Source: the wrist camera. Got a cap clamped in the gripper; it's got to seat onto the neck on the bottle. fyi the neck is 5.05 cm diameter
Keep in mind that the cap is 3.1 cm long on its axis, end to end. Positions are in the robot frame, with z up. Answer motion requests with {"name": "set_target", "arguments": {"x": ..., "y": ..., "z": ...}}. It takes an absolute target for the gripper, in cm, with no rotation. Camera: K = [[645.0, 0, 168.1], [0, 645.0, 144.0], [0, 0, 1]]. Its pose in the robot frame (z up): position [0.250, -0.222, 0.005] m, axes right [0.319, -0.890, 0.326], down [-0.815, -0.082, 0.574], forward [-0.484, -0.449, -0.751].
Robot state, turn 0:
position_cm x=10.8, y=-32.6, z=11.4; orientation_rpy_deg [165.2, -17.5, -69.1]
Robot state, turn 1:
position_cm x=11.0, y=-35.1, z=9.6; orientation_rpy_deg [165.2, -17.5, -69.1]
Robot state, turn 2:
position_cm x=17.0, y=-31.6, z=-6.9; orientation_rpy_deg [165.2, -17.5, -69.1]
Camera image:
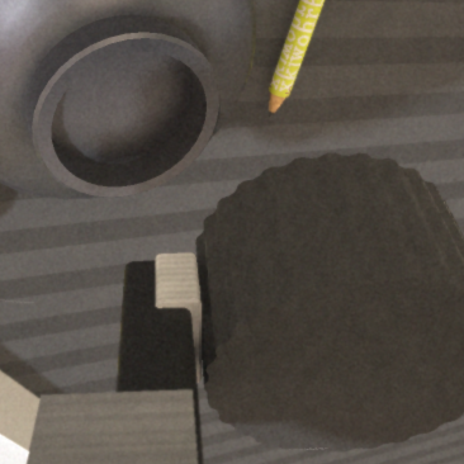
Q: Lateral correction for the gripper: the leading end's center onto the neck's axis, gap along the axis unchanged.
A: {"name": "set_target", "arguments": {"x": 16.8, "y": -28.7, "z": -6.9}}
